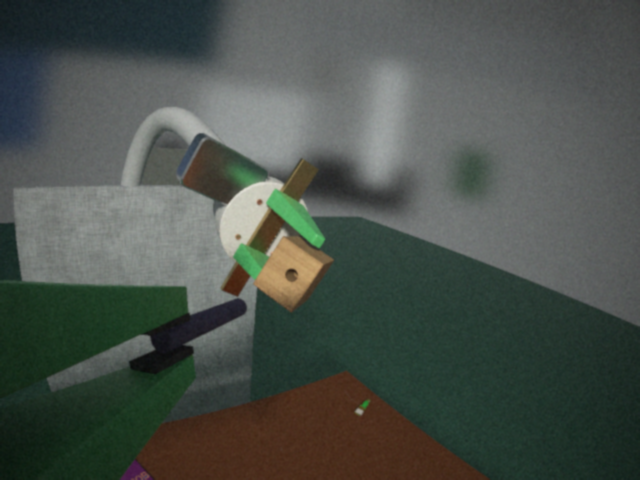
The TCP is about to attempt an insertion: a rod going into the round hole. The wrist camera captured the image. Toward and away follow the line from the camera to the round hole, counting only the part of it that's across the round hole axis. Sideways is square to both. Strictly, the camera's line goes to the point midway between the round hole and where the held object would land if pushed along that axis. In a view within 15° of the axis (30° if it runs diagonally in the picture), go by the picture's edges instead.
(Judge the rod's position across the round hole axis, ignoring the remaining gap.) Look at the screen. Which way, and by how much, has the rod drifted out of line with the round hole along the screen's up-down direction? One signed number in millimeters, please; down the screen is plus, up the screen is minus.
+4.1 mm
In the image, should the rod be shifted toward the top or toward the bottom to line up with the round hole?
Toward the top
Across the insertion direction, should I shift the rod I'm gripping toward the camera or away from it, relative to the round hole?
I should shift it toward the camera.
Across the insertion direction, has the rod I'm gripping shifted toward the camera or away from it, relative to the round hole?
It has shifted away from the camera.
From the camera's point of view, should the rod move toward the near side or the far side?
Toward the near side.
